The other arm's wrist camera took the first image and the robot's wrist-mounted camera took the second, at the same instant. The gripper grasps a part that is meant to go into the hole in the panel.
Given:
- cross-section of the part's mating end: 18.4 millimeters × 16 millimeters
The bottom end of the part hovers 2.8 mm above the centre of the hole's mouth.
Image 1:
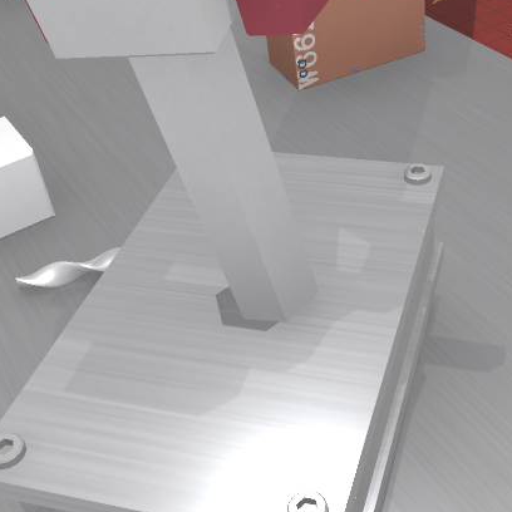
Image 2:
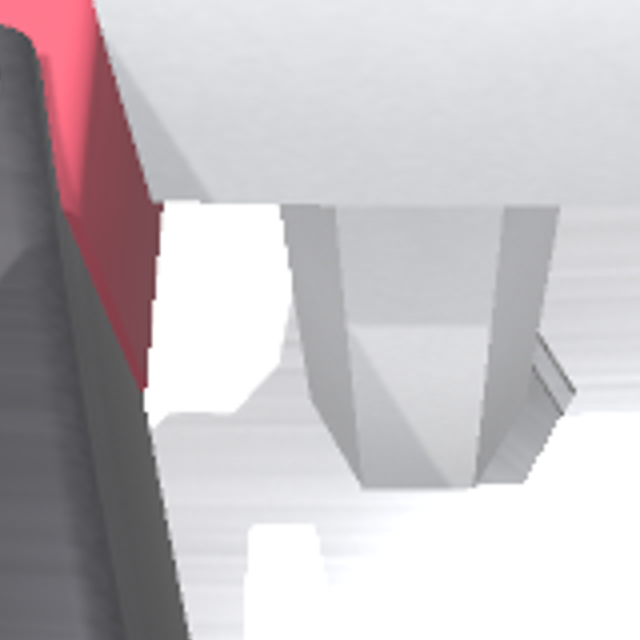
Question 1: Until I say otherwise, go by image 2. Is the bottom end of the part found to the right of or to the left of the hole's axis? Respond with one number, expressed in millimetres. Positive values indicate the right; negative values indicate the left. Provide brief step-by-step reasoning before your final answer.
Leading end at x=418, y=401, hole at x=469, y=394
Gap along the axis ≈ 2.8 mm
Pushed straight in, it lands at x=421, y=407
Its miss has a component of 47.7 px to the left
Scale that way ≈ 11.45 px/mm
Offset = 47.7 / 11.45 = 4.2 mm
Answer: -4.2
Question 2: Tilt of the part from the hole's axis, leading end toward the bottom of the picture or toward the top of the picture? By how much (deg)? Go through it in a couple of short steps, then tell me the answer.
Leading end at x=418, y=401
50 mm back along its center line: x=419, y=130
If it were straight, that would be at x=335, y=240
The difference has a component of 113.6 px toward the top of the picture
At about 16.07 px/mm, that's 113.6 / 16.07 = 7.1 mm
Its top leans asin(7.1 / 50) = 8° that way, so its leading end points toward the bottom of the picture
Answer: down, 8 degrees
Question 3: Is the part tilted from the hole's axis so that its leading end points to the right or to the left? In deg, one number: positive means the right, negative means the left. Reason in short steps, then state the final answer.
Leading end at x=418, y=401
50 mm back along its center line: x=419, y=130
If it were straight, that would be at x=335, y=240
The difference has a component of 80.7 px to the right
At about 16.8 px/mm, that's 80.7 / 16.8 = 4.8 mm
Its top leans asin(4.8 / 50) = 6° that way, so its leading end points to the left
Answer: -6
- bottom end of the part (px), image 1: x=276, y=289
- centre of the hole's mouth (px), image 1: x=257, y=300
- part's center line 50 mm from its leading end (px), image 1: x=200, y=93
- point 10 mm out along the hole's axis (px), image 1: x=250, y=264
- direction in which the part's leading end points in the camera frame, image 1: [0.22, 0.69, 0.69]
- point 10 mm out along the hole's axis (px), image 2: x=460, y=371
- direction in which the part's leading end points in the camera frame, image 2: [-0.03, 0.55, 0.83]
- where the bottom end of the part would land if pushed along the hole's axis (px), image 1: x=278, y=299
